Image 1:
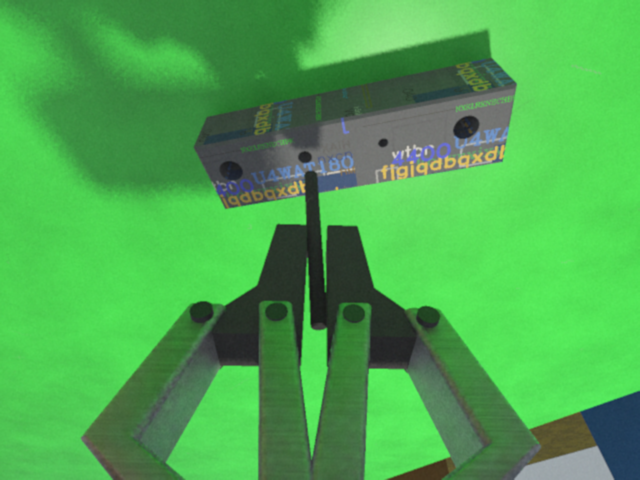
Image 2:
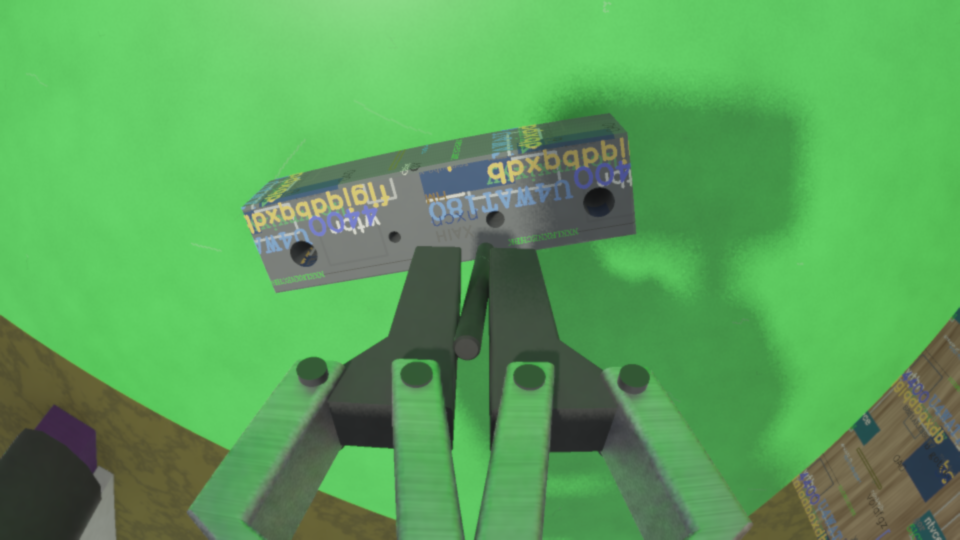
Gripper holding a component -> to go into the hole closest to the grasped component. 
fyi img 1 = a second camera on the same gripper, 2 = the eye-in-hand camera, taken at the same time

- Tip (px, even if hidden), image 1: (310, 174)
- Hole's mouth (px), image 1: (305, 157)
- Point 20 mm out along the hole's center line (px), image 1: (304, 192)
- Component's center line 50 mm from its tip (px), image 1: (318, 321)
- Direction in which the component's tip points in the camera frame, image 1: [-0.05, -0.82, 0.56]
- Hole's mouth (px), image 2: (495, 219)
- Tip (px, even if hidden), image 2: (486, 250)
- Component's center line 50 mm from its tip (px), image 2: (467, 344)
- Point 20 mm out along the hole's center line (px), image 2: (494, 254)
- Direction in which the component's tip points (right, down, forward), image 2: [0.07, -0.32, 0.94]
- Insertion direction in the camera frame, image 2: [0.03, -0.49, 0.87]
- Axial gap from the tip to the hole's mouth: 13.6 mm
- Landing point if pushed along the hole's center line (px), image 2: (487, 227)
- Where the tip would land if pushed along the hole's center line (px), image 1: (310, 151)
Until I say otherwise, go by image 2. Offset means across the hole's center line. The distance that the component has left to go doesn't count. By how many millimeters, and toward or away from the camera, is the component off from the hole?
2.3 mm away from the camera.
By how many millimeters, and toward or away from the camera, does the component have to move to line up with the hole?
2.3 mm toward the camera.
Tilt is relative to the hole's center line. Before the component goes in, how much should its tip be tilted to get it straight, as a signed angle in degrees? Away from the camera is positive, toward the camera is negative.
-10°
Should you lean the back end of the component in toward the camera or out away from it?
away
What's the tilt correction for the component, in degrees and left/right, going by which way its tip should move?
2° left
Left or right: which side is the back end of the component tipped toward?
Left
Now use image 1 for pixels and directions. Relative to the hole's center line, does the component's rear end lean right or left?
Right
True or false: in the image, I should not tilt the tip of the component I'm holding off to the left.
True
